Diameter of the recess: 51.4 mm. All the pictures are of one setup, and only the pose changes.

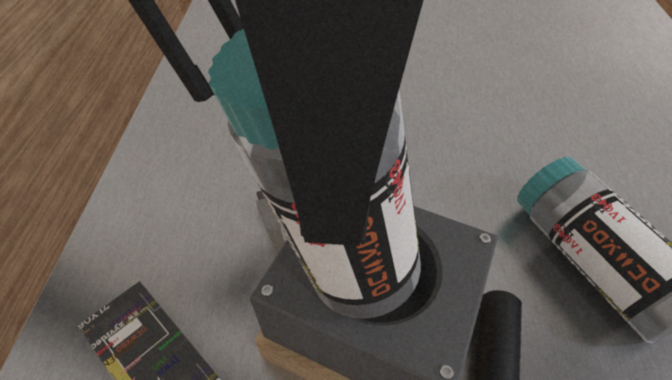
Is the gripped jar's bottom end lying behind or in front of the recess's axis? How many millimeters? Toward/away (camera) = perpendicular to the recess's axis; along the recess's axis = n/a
5.8 mm in front
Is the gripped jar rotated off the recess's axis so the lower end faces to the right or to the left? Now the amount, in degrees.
12 deg right
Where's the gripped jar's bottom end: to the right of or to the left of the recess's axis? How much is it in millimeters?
4.9 mm left
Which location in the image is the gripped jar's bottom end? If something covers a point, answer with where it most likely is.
[365, 268]
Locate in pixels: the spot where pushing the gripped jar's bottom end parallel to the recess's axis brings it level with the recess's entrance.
[365, 273]

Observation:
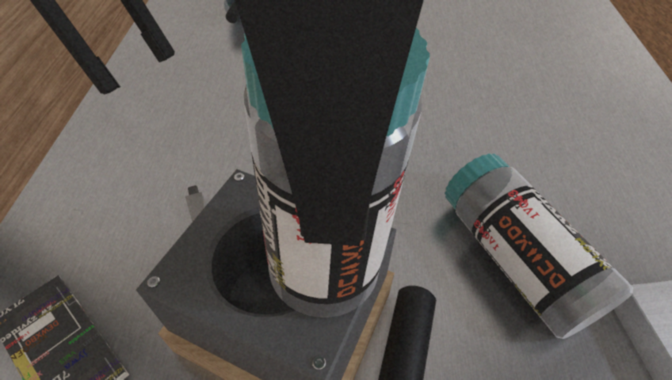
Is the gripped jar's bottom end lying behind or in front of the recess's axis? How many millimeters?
10.2 mm in front
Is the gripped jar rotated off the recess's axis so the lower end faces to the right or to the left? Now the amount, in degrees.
2 deg left
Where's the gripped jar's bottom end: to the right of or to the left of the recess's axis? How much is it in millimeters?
21.9 mm right
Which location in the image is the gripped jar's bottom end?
[323, 267]
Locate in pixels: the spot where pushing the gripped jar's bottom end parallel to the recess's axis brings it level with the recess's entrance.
[323, 269]

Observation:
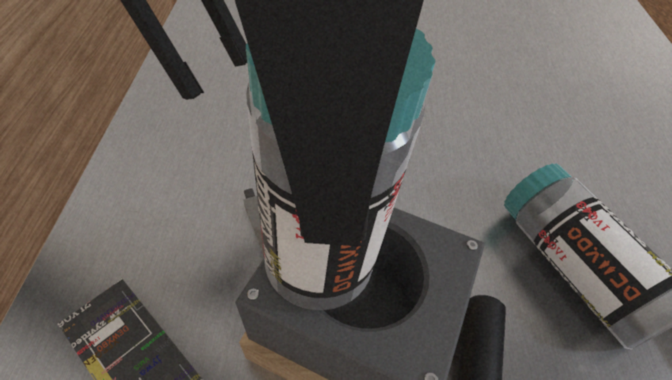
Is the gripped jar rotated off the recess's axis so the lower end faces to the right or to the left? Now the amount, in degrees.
3 deg left
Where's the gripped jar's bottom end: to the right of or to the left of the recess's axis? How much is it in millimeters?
20.3 mm left
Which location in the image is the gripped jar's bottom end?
[319, 260]
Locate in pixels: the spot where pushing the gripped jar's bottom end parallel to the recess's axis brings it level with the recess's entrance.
[318, 265]

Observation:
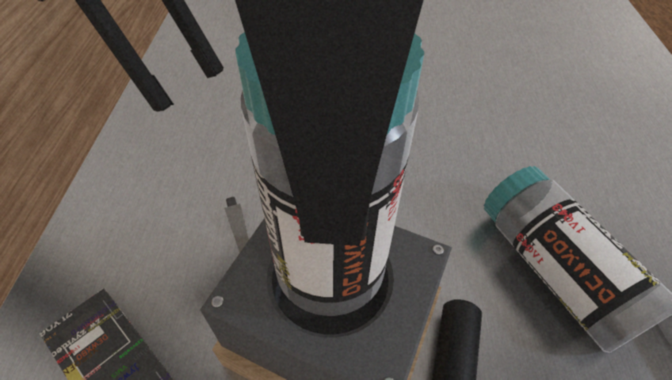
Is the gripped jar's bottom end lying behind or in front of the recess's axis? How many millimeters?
0.0 mm
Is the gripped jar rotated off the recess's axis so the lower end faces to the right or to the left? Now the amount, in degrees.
0 deg
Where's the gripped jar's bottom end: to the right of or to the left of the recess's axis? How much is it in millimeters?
0.0 mm
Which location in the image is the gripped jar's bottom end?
[330, 266]
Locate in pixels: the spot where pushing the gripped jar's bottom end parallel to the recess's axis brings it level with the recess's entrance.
[330, 274]

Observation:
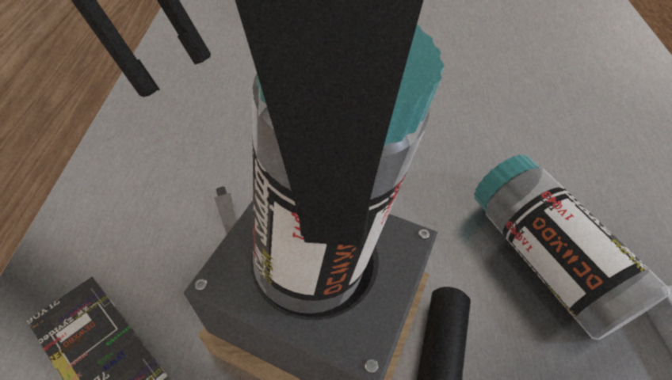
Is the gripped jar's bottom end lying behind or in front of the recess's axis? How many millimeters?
4.2 mm in front
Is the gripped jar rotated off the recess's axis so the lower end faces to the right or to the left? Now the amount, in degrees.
8 deg left
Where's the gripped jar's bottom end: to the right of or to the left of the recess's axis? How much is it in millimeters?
3.1 mm left
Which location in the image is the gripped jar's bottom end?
[308, 263]
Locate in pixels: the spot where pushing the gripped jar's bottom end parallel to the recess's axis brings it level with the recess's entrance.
[308, 267]

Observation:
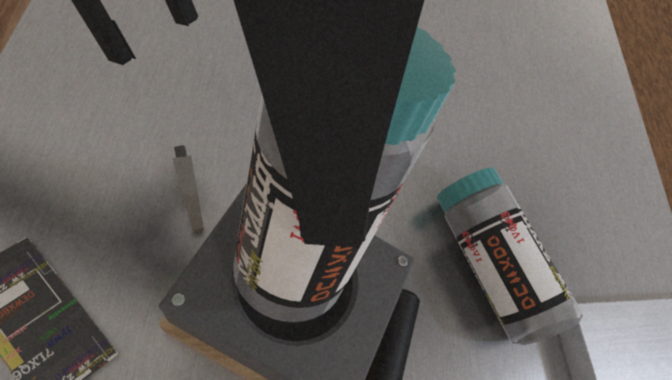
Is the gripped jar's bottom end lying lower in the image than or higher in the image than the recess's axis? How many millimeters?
0.3 mm higher
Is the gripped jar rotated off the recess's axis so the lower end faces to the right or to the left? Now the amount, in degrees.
1 deg left
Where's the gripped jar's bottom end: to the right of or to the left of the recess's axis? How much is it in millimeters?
4.9 mm left
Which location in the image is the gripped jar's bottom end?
[289, 271]
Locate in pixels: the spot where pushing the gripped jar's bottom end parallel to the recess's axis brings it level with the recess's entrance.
[286, 276]

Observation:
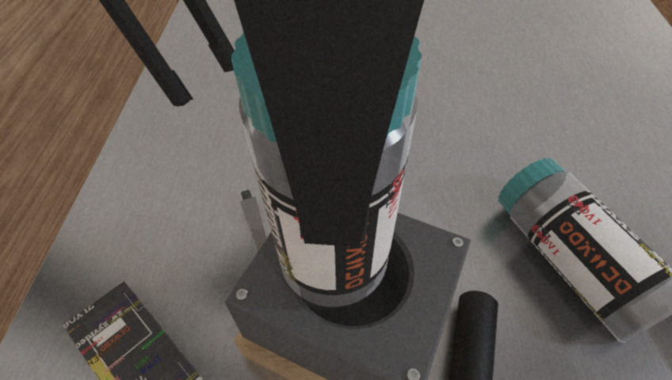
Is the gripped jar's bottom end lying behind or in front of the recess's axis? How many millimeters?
0.4 mm behind
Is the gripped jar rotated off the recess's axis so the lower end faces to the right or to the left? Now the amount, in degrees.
1 deg right
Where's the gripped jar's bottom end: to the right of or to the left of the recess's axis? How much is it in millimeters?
7.9 mm left
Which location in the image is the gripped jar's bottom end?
[333, 257]
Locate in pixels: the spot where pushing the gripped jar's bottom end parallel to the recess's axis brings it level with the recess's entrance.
[333, 265]

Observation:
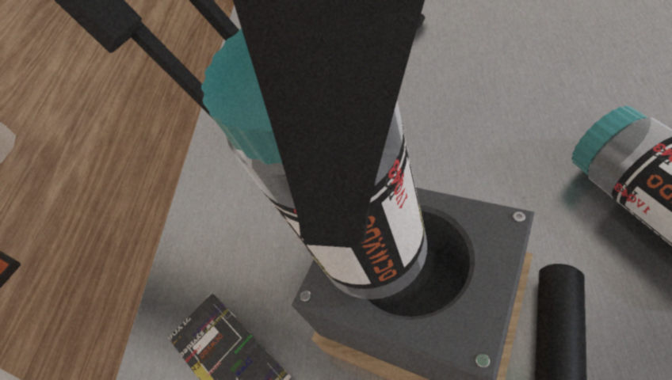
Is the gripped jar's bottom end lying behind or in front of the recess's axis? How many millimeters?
3.9 mm behind
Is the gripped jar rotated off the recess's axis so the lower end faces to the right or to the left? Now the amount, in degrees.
1 deg right
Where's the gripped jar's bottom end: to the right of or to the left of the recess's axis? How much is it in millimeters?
13.2 mm left
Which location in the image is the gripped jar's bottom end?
[373, 249]
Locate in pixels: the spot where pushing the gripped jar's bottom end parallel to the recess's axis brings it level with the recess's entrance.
[377, 258]
